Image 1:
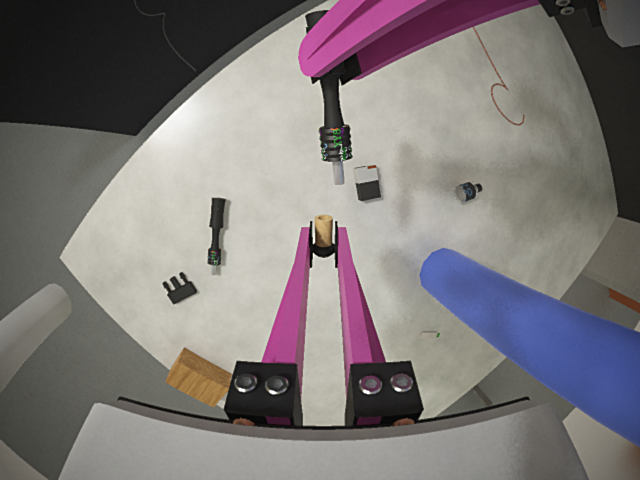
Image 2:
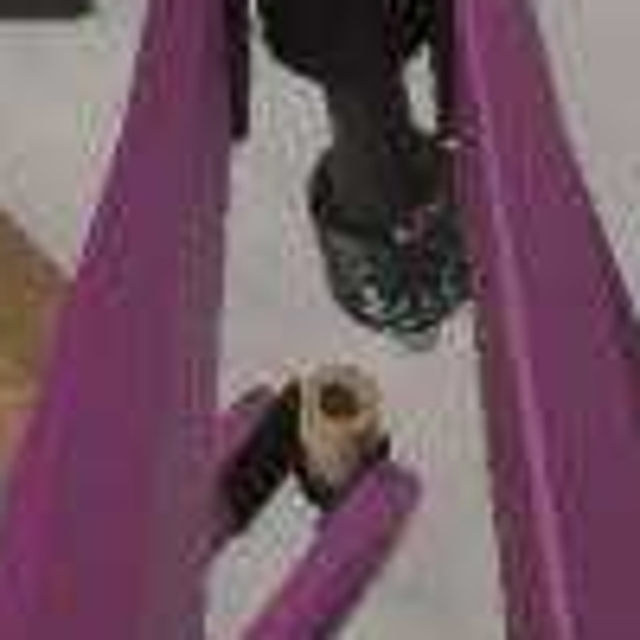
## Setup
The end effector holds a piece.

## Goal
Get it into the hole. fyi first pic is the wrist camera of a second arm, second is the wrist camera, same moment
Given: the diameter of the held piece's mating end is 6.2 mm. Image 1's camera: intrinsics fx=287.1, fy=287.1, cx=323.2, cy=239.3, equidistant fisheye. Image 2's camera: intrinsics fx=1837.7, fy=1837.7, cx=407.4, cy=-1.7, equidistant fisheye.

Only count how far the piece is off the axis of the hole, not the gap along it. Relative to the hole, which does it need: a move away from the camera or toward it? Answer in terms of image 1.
toward

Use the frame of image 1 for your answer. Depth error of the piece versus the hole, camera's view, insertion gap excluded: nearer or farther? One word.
farther

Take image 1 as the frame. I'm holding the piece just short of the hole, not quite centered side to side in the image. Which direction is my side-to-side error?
Rightward.

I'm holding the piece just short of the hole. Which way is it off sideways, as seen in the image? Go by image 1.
Right.

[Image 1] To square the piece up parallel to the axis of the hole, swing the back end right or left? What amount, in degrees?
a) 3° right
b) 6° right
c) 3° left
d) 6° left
b

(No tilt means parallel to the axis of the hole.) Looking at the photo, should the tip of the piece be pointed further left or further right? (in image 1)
It should be pointed further left.

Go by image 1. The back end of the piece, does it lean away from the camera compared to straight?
No

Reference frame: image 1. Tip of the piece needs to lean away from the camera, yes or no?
No
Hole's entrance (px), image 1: [323, 217]
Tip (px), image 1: [339, 183]
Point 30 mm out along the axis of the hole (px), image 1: [323, 167]
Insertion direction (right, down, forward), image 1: [0.00, 0.90, 0.44]
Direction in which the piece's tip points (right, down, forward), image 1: [0.10, 0.86, 0.50]
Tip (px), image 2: [416, 335]
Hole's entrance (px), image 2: [340, 399]
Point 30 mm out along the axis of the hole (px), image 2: [336, 279]
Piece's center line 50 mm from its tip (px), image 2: [364, 85]
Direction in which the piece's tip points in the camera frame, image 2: [0.11, 0.65, 0.76]
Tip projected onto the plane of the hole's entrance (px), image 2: [413, 410]
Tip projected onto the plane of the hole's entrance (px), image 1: [338, 215]

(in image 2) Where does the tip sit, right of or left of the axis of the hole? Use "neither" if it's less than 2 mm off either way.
Right
